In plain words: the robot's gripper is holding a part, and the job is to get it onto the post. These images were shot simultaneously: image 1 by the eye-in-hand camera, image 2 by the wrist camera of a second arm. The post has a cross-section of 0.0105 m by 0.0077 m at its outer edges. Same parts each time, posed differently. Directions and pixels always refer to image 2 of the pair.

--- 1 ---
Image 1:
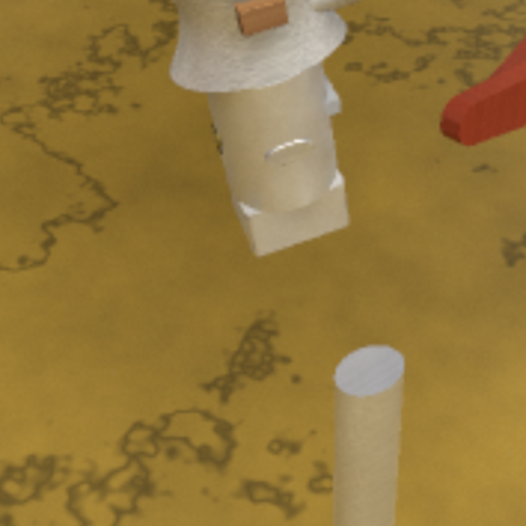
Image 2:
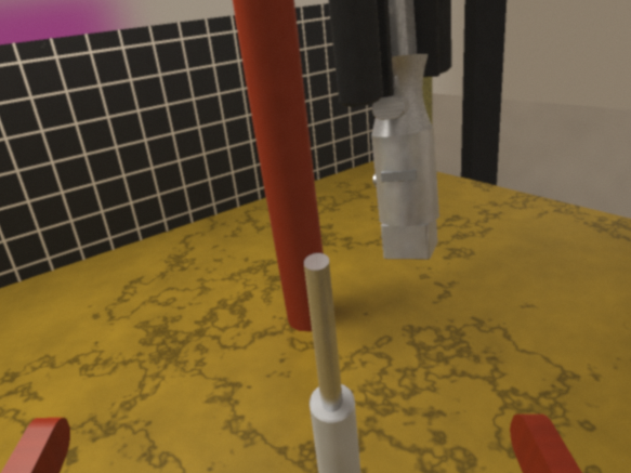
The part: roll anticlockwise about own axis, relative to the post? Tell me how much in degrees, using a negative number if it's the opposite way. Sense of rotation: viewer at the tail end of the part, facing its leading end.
-18
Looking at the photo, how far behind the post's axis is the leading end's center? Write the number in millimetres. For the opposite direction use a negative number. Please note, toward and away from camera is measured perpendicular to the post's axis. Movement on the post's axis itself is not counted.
-6.3
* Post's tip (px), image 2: (316, 261)

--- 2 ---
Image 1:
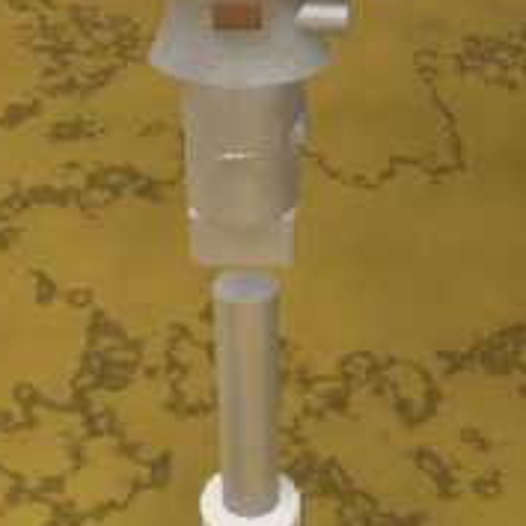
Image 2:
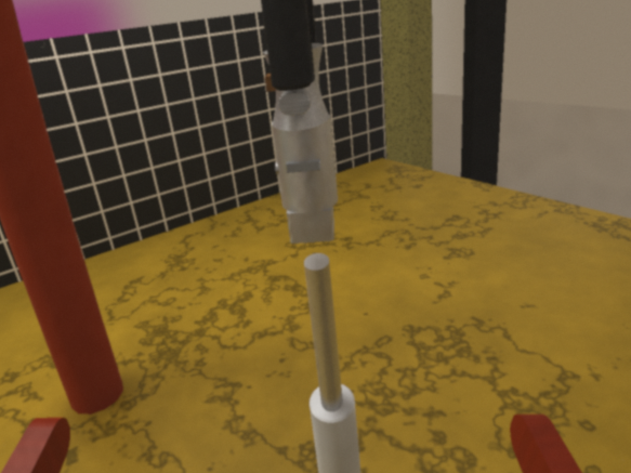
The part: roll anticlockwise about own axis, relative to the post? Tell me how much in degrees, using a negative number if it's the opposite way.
0
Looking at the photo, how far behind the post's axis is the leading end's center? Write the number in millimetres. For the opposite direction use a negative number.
0.0
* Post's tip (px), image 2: (316, 261)

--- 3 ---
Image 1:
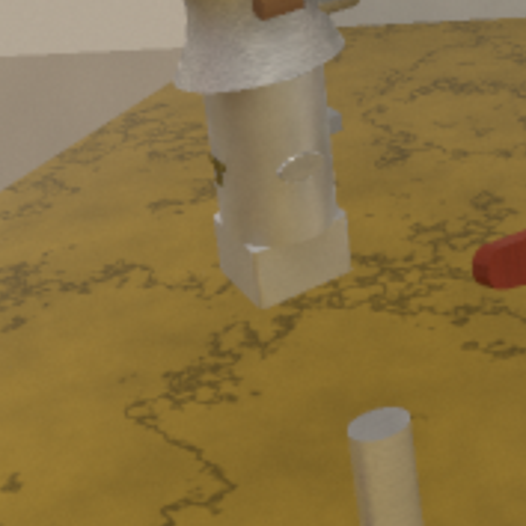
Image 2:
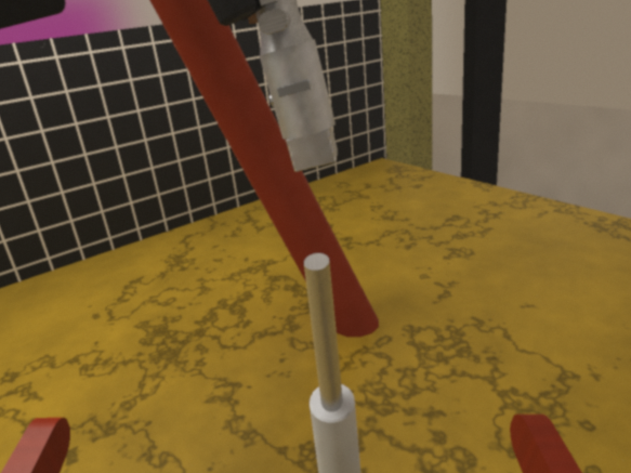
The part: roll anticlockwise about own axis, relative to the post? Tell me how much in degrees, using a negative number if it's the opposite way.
-1
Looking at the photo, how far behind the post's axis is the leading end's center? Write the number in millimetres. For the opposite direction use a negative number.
10.5
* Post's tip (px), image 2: (316, 261)

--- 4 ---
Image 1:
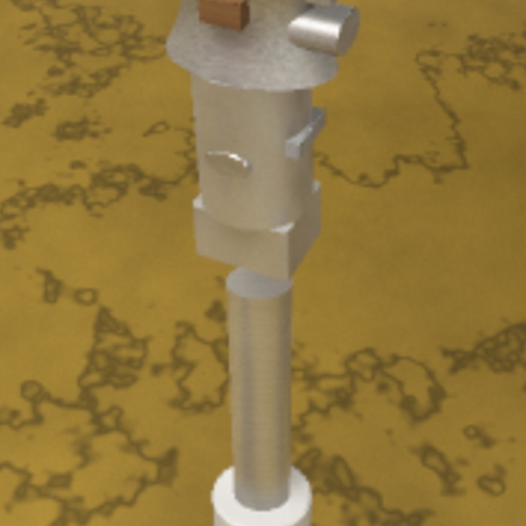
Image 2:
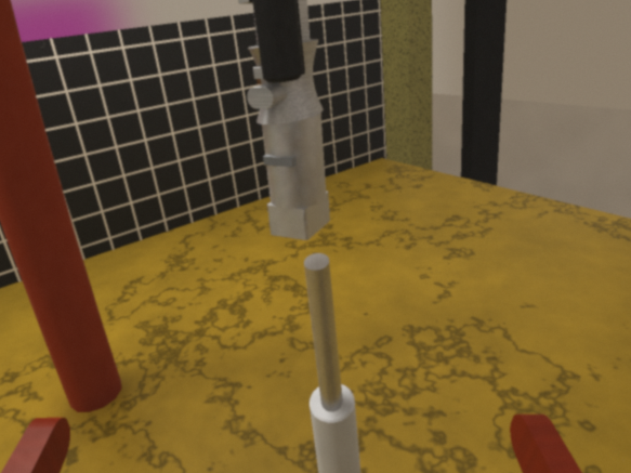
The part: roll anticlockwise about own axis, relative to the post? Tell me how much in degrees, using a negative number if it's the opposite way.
-25
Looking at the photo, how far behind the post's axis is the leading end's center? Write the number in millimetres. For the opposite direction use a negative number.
0.2
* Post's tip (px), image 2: (316, 261)

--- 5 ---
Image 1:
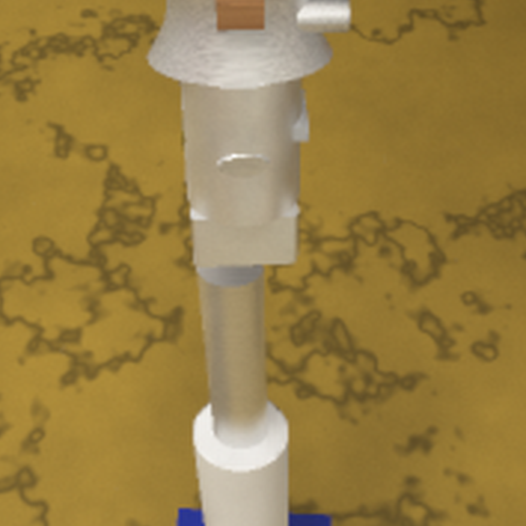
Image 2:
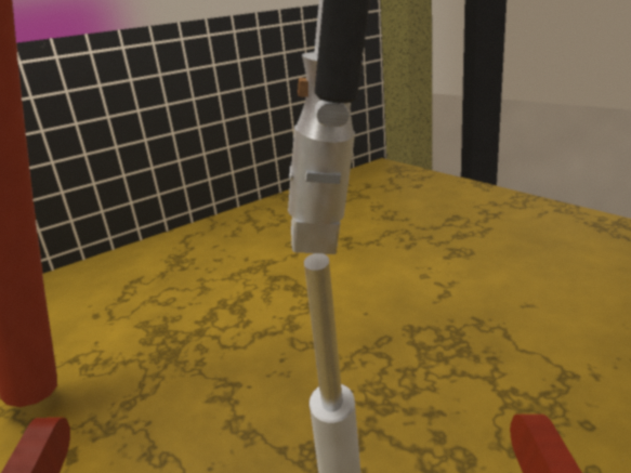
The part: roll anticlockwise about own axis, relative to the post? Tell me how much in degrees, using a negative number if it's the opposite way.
6
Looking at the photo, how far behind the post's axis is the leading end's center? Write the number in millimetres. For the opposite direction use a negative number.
-2.5
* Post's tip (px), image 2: (316, 261)

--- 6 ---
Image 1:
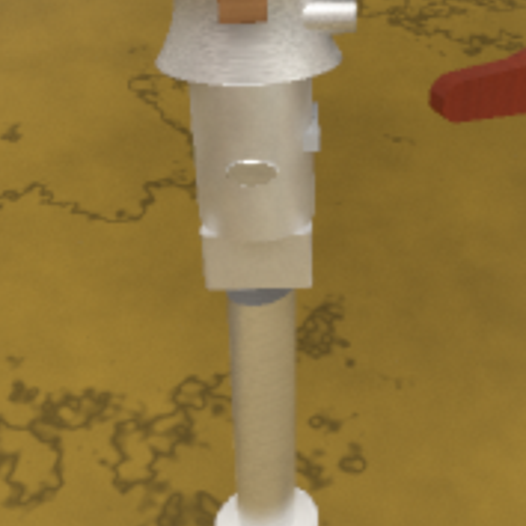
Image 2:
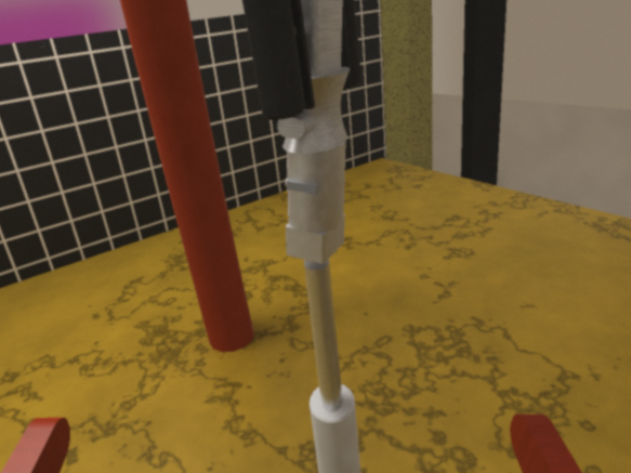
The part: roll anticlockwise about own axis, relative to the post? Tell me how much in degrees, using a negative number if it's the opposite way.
-24
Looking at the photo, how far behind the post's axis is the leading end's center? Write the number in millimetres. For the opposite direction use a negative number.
0.0
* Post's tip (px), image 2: (316, 261)
